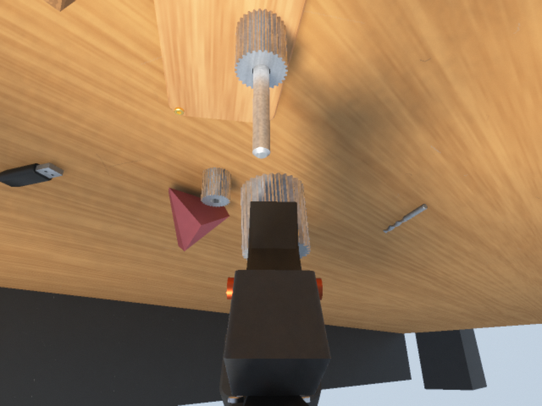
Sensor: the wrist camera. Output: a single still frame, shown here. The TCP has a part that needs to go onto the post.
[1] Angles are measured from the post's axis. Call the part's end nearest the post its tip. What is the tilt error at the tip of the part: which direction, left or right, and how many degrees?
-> Left, 3°

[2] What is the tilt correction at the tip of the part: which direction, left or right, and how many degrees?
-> Right, 3°

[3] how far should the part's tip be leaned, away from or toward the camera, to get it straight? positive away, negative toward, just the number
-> -3°

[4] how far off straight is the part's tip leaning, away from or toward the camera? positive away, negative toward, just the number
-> +3°

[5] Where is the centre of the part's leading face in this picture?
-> [272, 189]

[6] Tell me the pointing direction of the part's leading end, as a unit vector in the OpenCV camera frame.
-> [-0.07, -0.89, 0.45]

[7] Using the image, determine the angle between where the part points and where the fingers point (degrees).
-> 5

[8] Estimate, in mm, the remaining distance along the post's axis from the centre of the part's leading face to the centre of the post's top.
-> 14 mm

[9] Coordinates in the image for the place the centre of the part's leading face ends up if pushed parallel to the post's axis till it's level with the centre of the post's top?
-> [271, 155]
